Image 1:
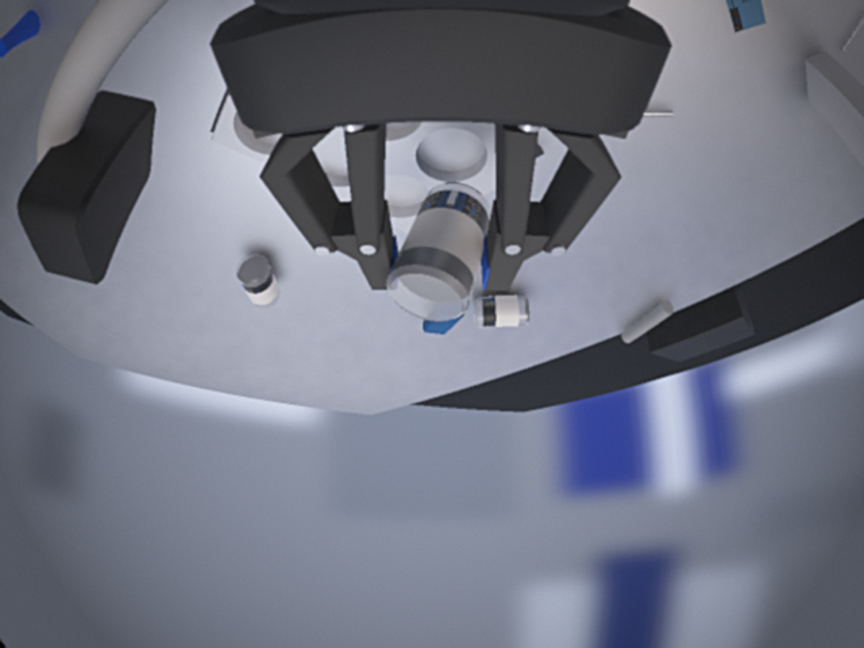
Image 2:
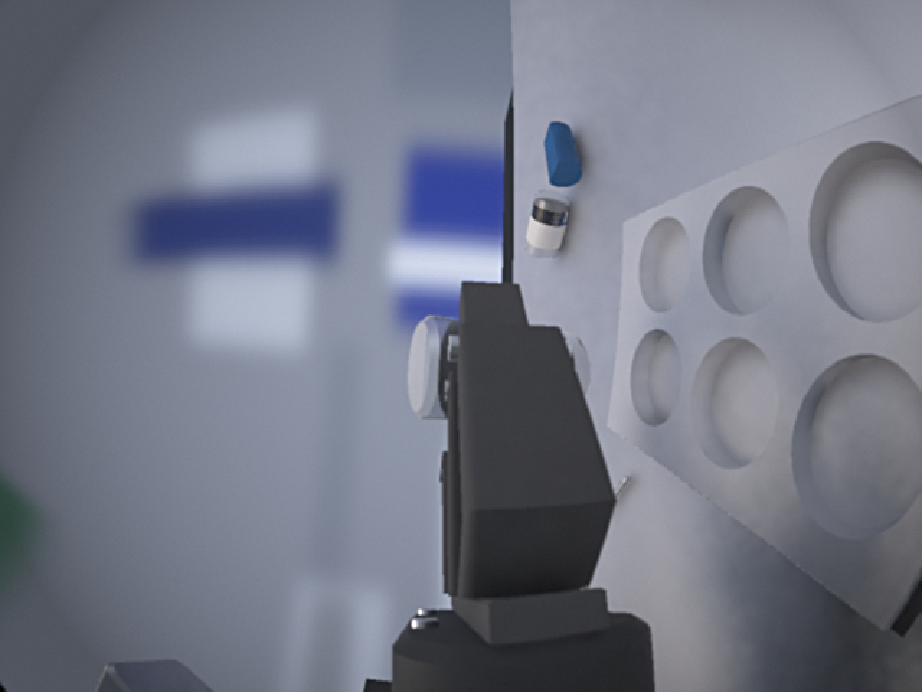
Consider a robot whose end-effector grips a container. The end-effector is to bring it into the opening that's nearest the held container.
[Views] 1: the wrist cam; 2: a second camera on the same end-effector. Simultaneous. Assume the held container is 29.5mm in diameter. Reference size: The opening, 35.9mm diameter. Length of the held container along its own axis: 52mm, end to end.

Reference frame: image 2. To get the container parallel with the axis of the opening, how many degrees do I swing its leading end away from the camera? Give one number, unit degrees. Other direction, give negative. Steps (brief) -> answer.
If it were straight, the container would be seen about 70° from end-on
It's seen about 53° from end-on
Its back end leans 70 - 53 = 17° towards the camera, so its leading end points away from the camera
Final answer: -17
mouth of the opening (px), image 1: (451, 157)
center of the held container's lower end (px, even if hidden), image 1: (458, 207)
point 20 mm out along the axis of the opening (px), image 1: (452, 183)
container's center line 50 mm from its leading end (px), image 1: (427, 295)
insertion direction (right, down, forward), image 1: [0.00, -0.92, 0.39]
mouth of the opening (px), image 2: (653, 377)
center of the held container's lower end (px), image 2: (566, 375)
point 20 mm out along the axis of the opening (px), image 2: (606, 375)
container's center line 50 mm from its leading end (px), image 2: (422, 367)
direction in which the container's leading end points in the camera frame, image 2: [0.93, 0.09, 0.36]
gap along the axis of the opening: 34.4 mm
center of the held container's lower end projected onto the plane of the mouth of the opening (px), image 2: (650, 379)
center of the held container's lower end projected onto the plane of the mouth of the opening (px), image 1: (455, 158)
